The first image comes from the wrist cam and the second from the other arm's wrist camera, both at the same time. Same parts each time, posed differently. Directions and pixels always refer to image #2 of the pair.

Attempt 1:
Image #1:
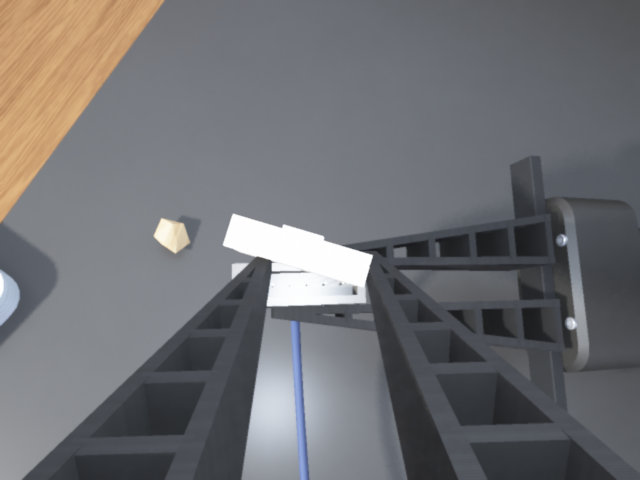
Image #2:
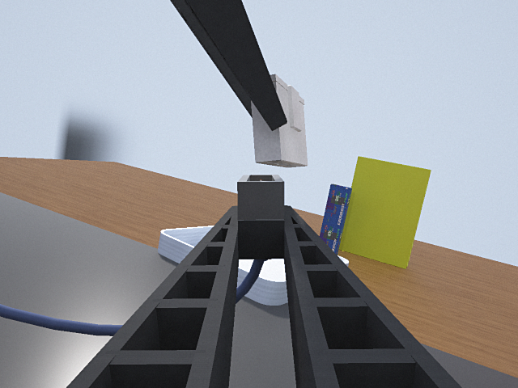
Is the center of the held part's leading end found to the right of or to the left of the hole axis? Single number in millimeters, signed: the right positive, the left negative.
9
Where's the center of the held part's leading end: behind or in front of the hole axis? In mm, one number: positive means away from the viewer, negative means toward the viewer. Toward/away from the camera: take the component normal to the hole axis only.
0

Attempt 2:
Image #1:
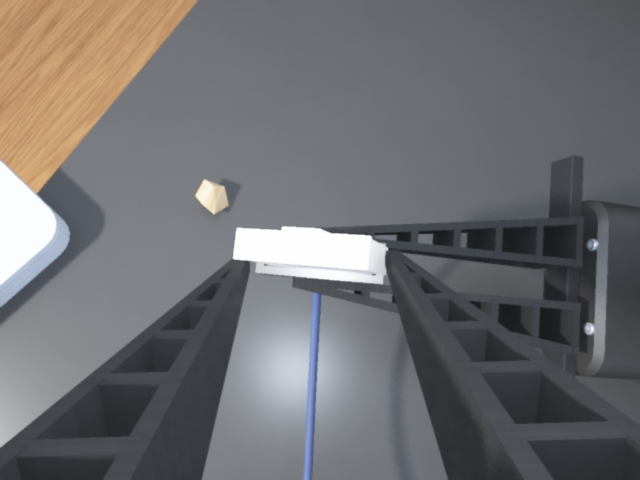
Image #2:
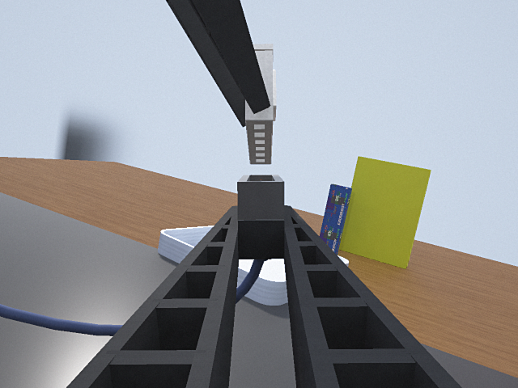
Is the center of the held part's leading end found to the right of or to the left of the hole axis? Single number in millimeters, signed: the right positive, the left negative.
0
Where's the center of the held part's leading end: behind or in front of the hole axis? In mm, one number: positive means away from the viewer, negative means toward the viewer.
-2

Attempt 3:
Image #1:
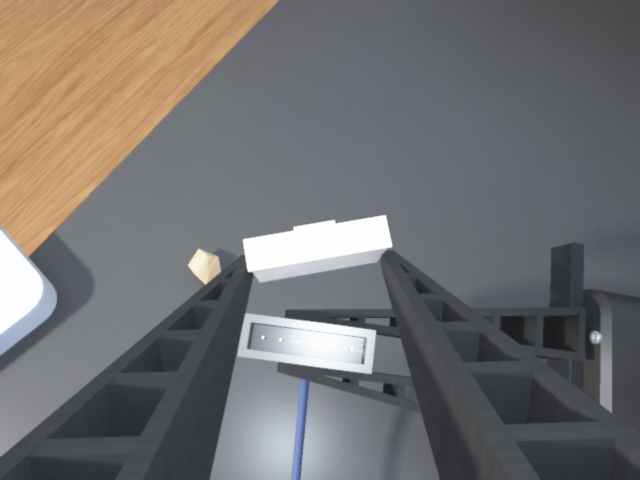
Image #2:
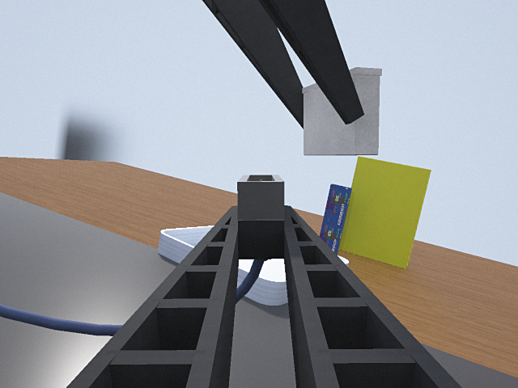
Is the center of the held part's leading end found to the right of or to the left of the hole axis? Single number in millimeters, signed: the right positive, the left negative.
27
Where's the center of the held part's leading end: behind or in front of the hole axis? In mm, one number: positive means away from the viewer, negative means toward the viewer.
3

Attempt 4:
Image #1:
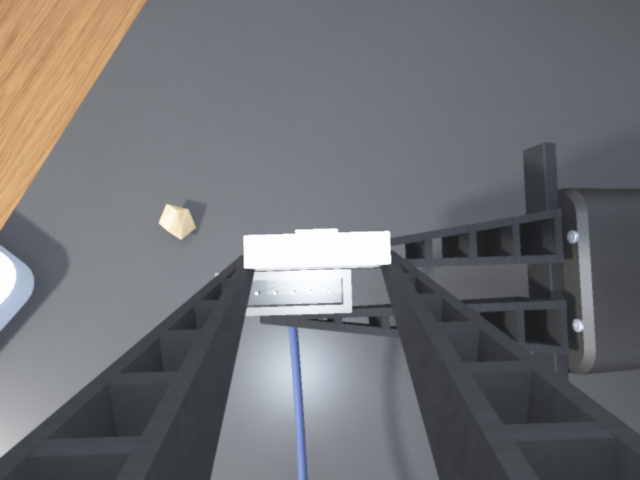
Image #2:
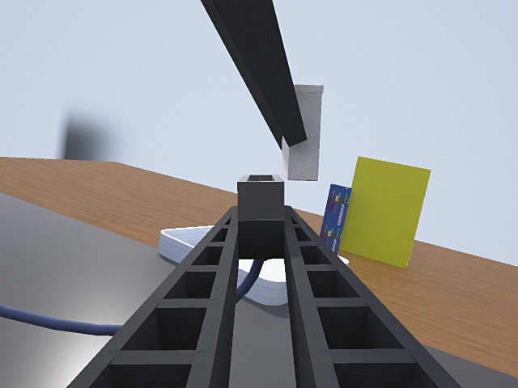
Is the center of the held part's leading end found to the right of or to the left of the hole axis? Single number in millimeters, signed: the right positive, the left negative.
12
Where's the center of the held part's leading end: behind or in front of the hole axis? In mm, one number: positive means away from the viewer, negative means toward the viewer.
-11

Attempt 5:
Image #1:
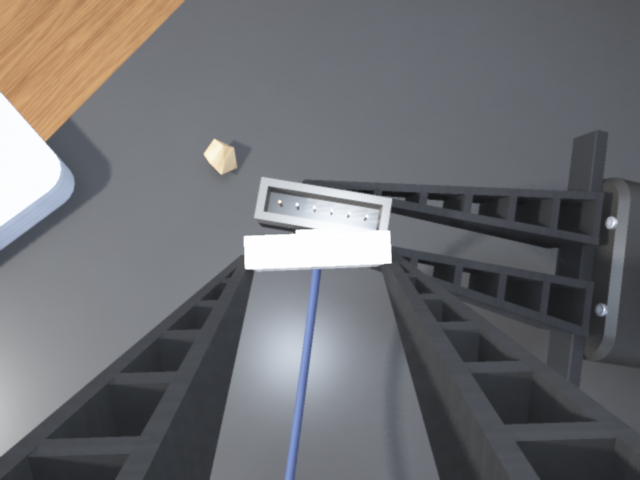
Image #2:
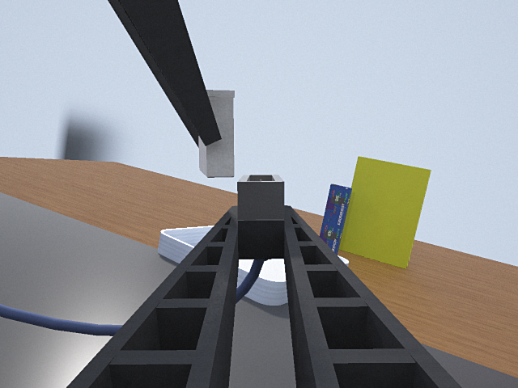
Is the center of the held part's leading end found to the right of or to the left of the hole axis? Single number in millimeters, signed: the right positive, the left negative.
-16
